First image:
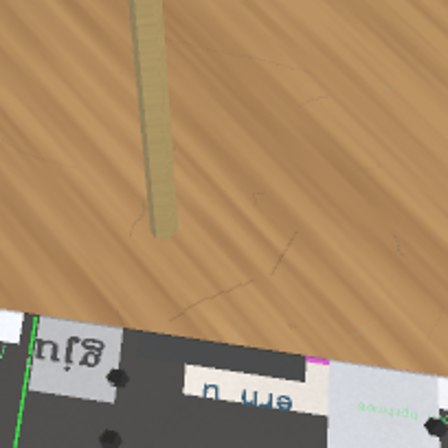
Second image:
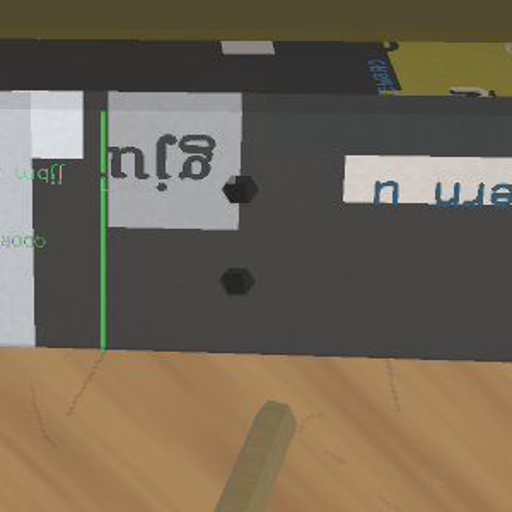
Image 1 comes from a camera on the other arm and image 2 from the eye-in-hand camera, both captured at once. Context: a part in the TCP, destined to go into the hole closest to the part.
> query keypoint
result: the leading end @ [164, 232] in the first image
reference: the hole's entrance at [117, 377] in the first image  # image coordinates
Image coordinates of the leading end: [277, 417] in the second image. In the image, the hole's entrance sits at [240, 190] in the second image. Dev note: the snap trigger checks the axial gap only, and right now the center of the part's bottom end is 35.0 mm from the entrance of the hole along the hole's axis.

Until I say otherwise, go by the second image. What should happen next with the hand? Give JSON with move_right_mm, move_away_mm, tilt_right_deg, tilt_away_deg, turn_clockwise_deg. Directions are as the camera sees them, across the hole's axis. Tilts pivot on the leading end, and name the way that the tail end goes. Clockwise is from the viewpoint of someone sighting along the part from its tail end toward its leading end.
{"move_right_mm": 0.3, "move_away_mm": -0.5, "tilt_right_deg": 14, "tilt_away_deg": 15, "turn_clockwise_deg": -2}
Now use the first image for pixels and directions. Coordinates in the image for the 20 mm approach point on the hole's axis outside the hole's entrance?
[142, 301]
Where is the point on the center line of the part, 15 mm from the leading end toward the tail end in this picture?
[155, 124]
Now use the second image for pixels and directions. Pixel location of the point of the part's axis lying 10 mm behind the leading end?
[254, 474]
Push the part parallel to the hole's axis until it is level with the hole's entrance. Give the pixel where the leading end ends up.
[238, 194]
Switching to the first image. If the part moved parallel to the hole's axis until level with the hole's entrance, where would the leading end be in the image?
[116, 380]
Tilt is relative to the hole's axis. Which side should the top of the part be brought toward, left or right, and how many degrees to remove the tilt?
Right, 18.7°
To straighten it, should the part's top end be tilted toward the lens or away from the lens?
Toward the lens, 9.2 degrees.
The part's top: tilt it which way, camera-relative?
Toward the camera.
